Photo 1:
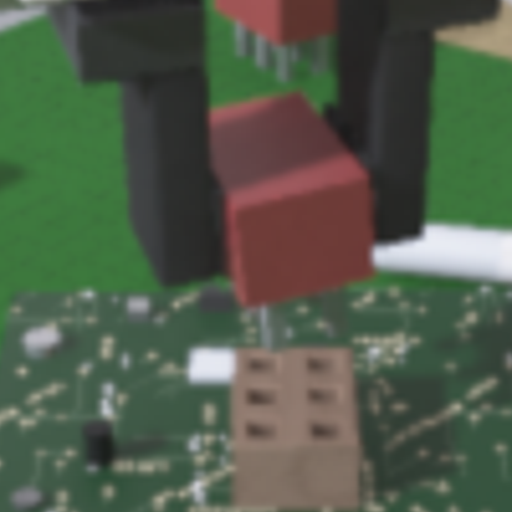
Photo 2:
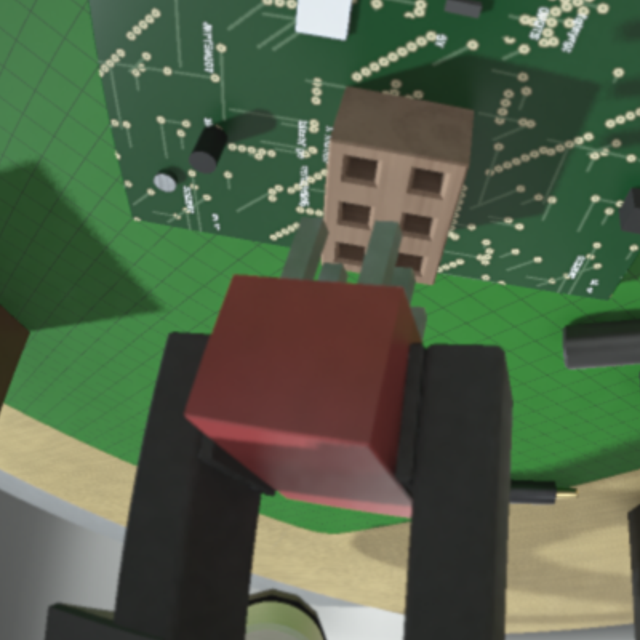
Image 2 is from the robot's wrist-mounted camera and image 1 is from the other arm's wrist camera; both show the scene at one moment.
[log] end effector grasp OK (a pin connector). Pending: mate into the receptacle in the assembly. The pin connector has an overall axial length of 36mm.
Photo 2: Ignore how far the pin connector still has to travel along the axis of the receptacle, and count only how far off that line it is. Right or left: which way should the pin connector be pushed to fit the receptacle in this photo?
It should be pushed to the right.

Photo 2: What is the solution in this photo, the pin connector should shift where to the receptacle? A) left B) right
B

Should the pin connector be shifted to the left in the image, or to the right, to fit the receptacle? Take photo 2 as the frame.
It should be shifted to the right.

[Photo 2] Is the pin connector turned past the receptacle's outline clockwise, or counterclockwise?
counterclockwise

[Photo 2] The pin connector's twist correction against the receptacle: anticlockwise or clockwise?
The twist correction is clockwise.

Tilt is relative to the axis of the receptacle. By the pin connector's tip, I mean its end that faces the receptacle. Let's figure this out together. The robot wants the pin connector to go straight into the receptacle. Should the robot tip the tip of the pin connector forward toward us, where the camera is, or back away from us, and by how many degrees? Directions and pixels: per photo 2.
Back away from us, 4 degrees.

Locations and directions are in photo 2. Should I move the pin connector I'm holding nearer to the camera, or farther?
I should move it farther.

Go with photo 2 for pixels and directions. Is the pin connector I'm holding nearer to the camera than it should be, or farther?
It's nearer than it should be.

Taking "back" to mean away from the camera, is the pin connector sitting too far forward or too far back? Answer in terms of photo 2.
too far forward

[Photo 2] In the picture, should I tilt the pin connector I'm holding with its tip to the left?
Yes

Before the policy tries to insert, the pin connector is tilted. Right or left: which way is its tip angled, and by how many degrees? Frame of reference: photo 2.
Right, 5 degrees
